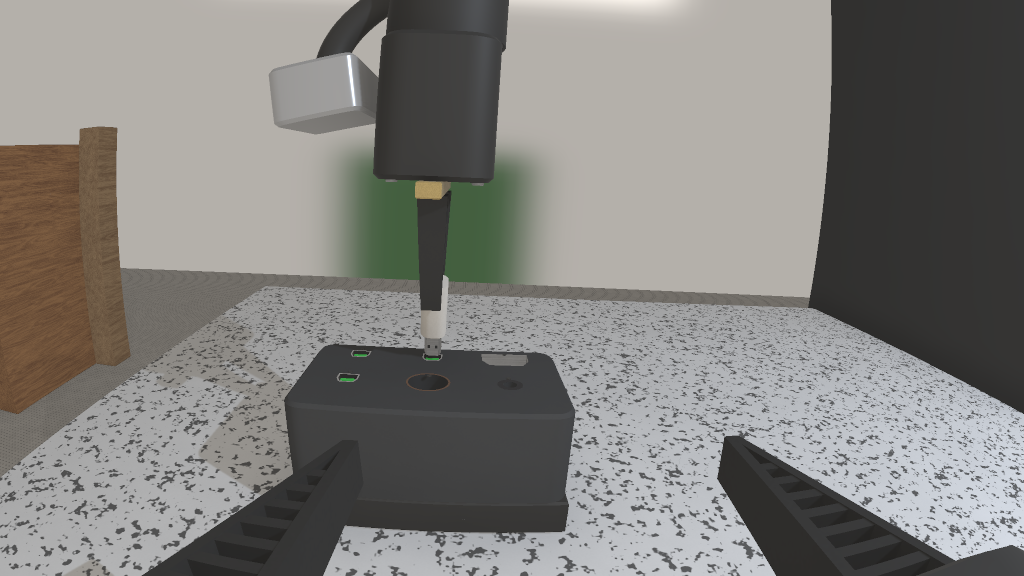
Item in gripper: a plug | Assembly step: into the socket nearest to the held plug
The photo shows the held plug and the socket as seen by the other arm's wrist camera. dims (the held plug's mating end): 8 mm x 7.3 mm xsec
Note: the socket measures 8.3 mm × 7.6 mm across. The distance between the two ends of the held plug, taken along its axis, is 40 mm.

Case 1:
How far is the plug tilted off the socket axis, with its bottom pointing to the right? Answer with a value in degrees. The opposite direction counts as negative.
-1
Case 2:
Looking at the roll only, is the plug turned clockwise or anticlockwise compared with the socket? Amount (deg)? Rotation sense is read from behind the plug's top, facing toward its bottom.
Unclear from this view: probably between 23 degrees clockwise and 6 degrees anticlockwise. I'd look again from closer, or from another side.
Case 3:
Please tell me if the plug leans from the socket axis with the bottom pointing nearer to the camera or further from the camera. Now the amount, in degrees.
Further, 19 degrees
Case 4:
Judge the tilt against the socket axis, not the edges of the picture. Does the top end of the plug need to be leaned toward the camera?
No
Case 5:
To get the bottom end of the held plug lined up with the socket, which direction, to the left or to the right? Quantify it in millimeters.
Left, 0.1 mm
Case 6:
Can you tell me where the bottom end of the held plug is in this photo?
(432, 351)
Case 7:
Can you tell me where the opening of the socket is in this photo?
(432, 357)
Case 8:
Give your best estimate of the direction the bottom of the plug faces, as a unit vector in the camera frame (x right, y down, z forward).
[-0.11, 0.84, 0.53]
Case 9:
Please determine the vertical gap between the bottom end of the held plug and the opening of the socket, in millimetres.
2.8 mm
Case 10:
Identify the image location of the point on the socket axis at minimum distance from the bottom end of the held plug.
(432, 351)
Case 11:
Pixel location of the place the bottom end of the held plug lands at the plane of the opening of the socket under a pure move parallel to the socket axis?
(432, 356)
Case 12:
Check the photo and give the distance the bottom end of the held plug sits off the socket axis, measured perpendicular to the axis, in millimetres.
1.2 mm
